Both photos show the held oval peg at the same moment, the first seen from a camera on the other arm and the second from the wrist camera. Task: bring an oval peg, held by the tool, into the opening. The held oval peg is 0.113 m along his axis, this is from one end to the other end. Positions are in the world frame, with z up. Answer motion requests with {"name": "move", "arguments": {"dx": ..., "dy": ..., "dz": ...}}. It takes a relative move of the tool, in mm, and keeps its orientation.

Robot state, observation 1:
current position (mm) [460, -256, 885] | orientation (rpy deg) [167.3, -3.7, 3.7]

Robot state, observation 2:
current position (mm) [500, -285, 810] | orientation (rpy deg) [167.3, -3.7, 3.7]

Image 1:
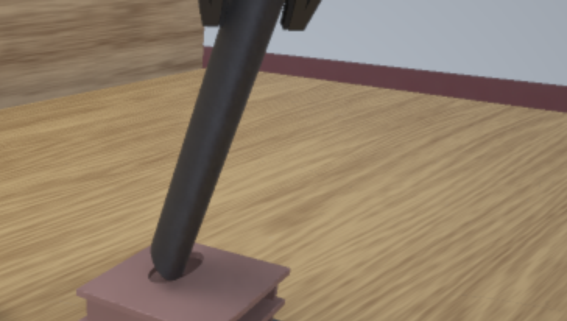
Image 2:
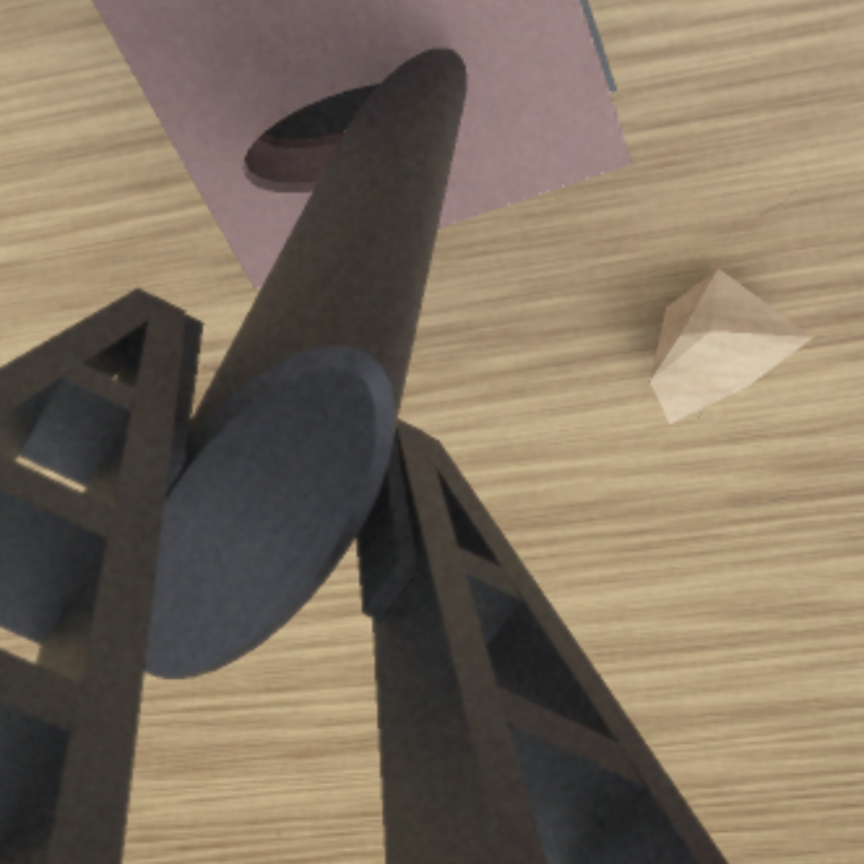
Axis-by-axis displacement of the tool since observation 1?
[40, -29, -75]
